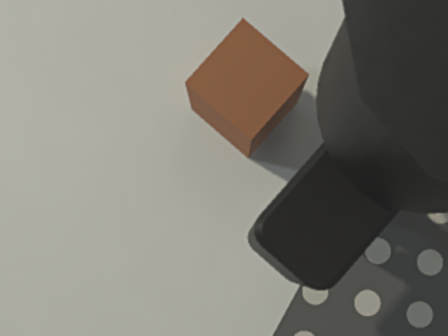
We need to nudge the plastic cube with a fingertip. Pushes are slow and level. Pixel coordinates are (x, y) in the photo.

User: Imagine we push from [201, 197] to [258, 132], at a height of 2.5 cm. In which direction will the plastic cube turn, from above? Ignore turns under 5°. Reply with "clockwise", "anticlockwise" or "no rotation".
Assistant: anticlockwise
